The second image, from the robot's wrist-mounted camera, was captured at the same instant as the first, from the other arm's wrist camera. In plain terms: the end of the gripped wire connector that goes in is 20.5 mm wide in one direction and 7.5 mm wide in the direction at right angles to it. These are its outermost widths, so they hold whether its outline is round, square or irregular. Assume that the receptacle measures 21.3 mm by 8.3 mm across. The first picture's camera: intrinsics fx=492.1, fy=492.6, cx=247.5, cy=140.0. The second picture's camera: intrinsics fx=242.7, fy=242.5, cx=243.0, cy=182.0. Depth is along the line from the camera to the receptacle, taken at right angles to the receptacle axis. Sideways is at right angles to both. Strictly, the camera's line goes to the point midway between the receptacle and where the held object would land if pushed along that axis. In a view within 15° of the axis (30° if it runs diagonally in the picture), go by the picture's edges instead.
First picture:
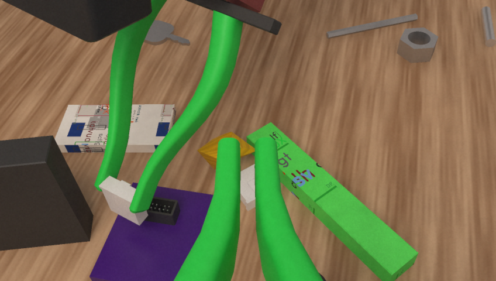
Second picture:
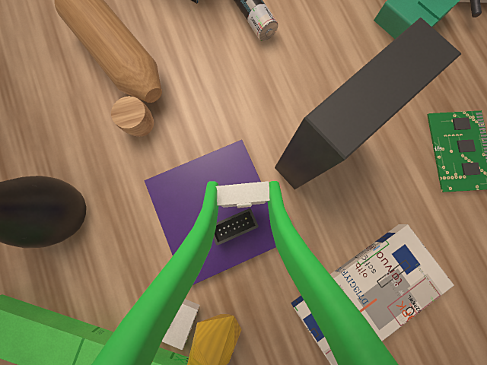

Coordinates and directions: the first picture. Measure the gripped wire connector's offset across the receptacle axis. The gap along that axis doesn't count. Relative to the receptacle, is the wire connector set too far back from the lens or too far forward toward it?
Too far forward toward the lens, 2.8 mm.
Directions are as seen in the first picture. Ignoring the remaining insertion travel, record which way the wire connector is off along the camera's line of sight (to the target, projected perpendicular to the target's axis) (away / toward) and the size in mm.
Toward, 2.8 mm
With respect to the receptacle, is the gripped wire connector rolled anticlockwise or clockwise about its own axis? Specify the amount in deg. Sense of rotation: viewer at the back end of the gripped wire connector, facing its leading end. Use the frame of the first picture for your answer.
18 deg clockwise
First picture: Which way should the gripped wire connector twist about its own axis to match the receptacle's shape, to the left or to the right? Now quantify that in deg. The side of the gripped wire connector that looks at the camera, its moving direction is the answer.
18 deg right
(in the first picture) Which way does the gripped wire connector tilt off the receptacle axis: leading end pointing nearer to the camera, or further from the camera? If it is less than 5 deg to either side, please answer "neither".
neither
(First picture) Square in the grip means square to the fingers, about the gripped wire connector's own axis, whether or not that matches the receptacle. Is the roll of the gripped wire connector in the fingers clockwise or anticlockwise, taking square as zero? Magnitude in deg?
5 deg anticlockwise
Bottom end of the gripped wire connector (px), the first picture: (129, 213)
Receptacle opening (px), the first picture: (155, 204)
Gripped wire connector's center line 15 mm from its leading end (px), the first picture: (123, 197)
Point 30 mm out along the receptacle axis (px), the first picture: (144, 172)
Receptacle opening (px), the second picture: (233, 226)
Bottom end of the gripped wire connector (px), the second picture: (243, 198)
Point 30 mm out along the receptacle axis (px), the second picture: (230, 228)
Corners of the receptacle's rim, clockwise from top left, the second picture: (211, 227), (249, 210), (255, 225), (217, 242)
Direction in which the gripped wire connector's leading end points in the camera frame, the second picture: [0.00, 0.15, 0.99]
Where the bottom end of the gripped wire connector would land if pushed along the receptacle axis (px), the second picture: (243, 199)
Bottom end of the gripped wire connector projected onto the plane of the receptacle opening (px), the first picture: (131, 218)
